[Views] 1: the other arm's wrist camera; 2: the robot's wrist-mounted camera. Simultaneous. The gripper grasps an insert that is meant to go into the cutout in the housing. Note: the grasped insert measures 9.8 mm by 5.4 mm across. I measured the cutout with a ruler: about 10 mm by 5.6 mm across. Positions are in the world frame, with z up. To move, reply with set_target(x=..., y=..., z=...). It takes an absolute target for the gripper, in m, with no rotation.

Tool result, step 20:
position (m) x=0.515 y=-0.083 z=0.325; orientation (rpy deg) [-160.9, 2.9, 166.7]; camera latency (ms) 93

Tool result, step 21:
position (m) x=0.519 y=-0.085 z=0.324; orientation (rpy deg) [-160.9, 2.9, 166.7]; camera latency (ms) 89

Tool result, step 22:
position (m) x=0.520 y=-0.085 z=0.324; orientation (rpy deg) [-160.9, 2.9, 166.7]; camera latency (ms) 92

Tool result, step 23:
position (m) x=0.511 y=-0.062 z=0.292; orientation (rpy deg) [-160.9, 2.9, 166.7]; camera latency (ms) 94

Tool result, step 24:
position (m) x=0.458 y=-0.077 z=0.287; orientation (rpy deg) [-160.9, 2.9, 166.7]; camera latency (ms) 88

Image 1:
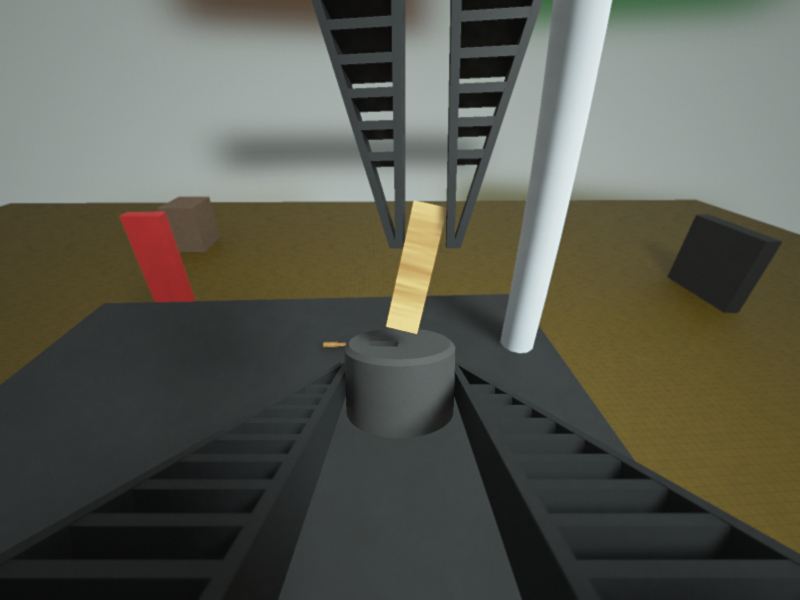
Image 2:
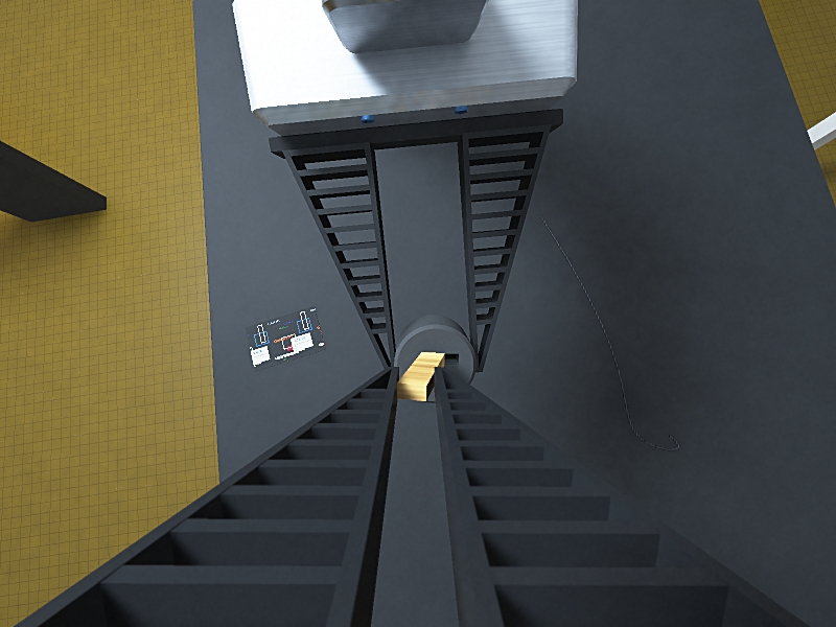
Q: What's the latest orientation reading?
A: [-160.9, 2.9, 166.7]
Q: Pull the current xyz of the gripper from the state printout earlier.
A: x=0.458 y=-0.077 z=0.287
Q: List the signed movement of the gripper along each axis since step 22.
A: x=-0.062 y=0.008 z=-0.037
